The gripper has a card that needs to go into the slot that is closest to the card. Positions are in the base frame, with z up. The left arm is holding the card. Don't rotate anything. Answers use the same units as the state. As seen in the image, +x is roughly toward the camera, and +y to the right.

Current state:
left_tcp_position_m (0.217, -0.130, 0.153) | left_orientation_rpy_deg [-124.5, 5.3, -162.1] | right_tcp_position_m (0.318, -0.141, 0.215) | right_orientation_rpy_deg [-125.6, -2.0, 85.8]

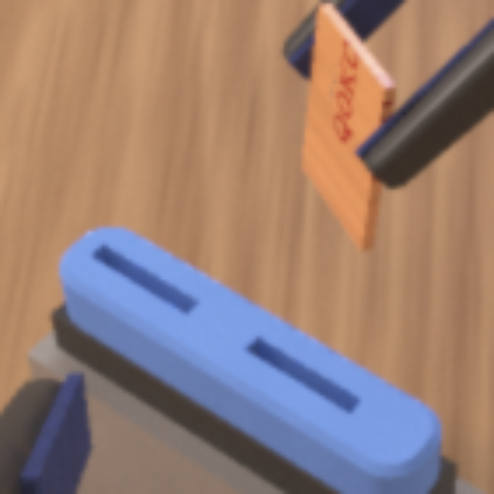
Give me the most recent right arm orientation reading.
[-125.6, -2.0, 85.8]
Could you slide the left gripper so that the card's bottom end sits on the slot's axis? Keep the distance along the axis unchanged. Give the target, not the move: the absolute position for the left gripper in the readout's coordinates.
(0.213, -0.136, 0.153)
